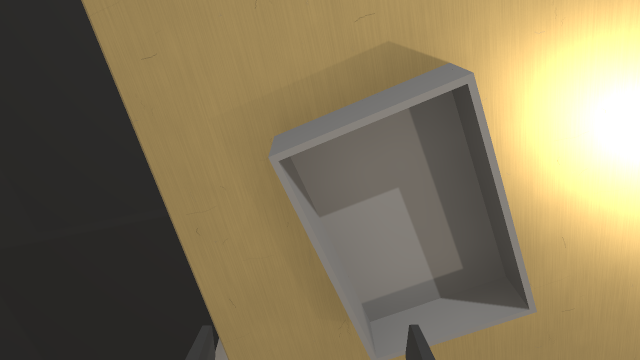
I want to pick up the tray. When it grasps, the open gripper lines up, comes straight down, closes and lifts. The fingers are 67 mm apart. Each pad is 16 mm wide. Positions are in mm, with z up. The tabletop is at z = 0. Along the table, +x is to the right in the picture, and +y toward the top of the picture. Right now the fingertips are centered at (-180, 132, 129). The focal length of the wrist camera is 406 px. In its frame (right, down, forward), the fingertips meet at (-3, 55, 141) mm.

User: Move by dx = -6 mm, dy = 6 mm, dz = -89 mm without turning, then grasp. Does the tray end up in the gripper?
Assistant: No.
